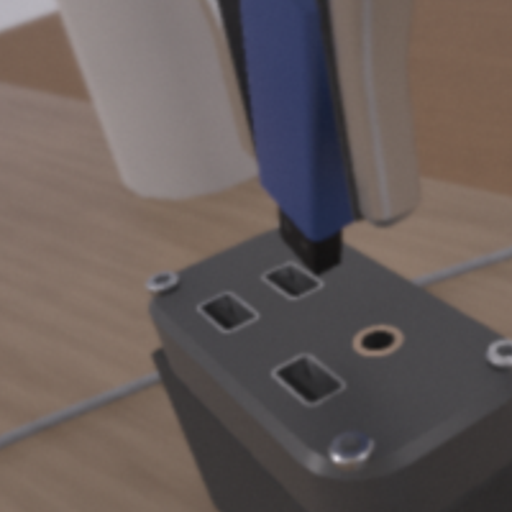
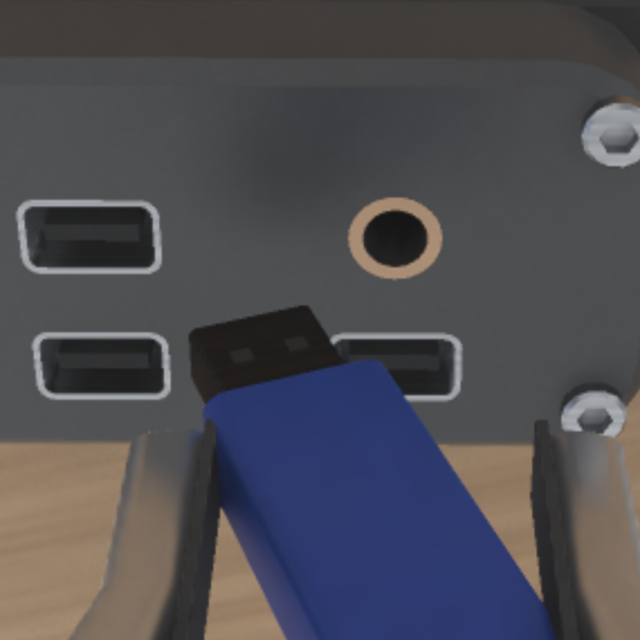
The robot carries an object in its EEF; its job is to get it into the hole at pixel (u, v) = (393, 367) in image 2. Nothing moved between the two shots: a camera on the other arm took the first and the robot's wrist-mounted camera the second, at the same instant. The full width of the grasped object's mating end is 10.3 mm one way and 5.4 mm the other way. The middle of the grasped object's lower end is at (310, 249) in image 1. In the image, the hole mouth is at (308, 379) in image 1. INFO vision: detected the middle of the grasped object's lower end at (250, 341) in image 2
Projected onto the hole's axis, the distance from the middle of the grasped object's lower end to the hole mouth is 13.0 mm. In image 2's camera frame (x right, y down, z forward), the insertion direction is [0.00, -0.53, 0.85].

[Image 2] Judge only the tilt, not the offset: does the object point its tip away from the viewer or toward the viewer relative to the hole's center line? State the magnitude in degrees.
2 degrees toward
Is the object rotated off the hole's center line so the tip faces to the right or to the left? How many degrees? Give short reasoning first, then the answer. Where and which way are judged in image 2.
Tip at (250, 341)
30 mm back along its center line: (389, 584)
If it were straight, that would be at (220, 586)
The difference has a component of 168.3 px to the right
At about 14.81 px/mm, that's 168.3 / 14.81 = 11.4 mm
Its tail end leans asin(11.4 / 30) = 22° that way, so its tip points to the left
Answer: 22 degrees left
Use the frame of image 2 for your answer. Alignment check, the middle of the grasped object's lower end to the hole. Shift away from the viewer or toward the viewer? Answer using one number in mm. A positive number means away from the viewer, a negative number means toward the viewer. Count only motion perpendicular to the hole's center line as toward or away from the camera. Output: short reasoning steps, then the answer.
Image 2: tip at (250, 341), hole at (393, 367)
Image 1: tip at (310, 249), hole at (308, 379)
Let g be the gap along the axis, d the offset away from image 2's camera, and s the offset to the right in image 2
s ≈ -12.5 mm
In image 2 it looks -2.2 mm out along the axis: 0.56 g + 0.83 d + 0.06 s = -2.2
In image 1 it looks 19.7 mm out along the axis: 0.79 g - 0.22 d - 0.57 s = 19.7
Solving: g = 13.0 mm, d = -10.5 mm
Answer: 10.5
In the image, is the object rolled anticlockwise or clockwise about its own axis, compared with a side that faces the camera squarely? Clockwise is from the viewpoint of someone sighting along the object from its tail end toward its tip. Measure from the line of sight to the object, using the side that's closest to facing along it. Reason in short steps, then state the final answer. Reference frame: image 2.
Across its tip, its midline runs from (189, 355) to (309, 328)
Square to the camera, that would run from (194, 373) to (305, 310)
So it's rolled about 22° clockwise
Answer: clockwise
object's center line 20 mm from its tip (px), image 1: (307, 151)
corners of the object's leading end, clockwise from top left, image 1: (278, 236), (306, 222), (343, 263), (315, 278)
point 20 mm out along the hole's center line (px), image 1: (279, 266)
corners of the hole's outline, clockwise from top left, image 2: (332, 338), (455, 339), (453, 395), (333, 394)
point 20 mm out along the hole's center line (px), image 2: (395, 504)
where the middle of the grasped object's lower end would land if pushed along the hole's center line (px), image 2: (259, 260)
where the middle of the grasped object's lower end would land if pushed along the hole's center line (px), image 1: (325, 317)
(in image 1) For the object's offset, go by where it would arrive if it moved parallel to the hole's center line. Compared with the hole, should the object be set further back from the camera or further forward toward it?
Further forward
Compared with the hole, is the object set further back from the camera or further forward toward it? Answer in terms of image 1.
Further back
